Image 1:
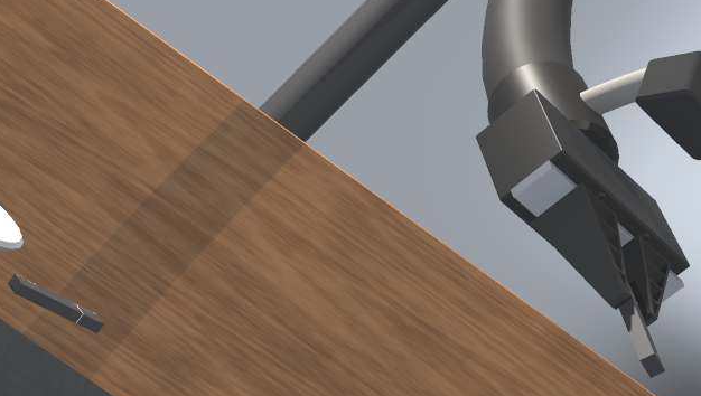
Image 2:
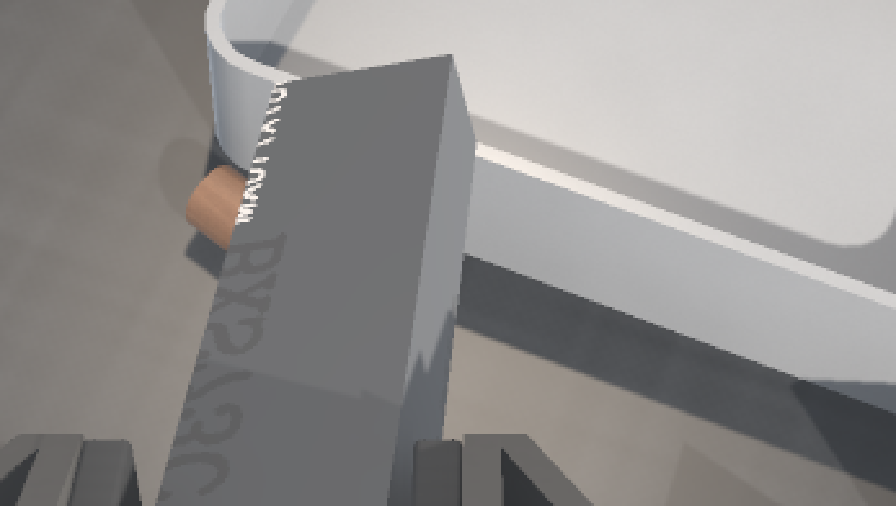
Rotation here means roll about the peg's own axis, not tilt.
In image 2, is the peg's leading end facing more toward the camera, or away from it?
away
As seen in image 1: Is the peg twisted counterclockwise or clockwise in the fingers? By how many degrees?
13° clockwise
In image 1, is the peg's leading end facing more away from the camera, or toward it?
toward
